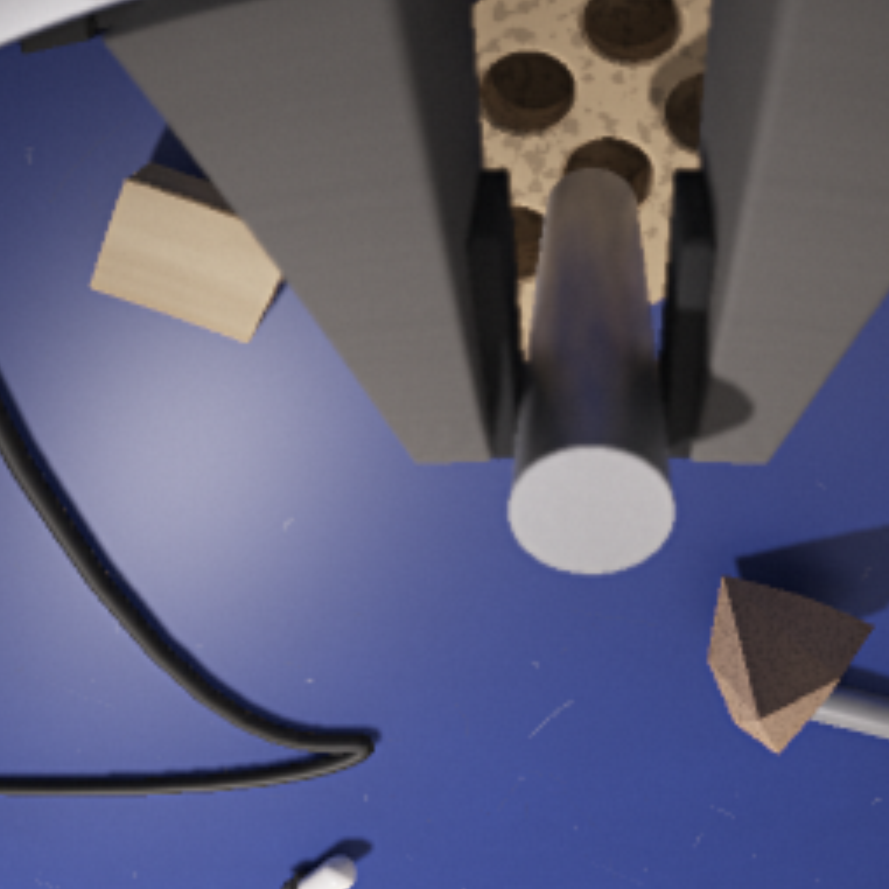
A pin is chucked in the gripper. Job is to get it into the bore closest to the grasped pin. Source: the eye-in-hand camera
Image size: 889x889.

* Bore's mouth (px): (609, 178)
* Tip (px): (591, 207)
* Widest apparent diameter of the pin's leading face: 90 px
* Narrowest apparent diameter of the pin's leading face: 77 px
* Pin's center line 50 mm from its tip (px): (591, 366)
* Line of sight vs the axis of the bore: 16°
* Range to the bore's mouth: 15.4 cm
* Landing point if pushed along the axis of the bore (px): (591, 170)
